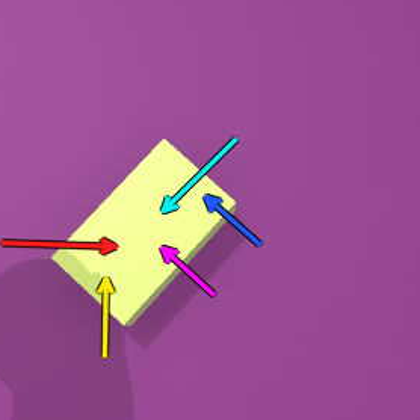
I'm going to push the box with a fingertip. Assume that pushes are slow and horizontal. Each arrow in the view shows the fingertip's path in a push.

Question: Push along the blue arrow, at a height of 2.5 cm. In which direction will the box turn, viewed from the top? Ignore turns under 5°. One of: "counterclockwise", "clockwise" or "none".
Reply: counterclockwise
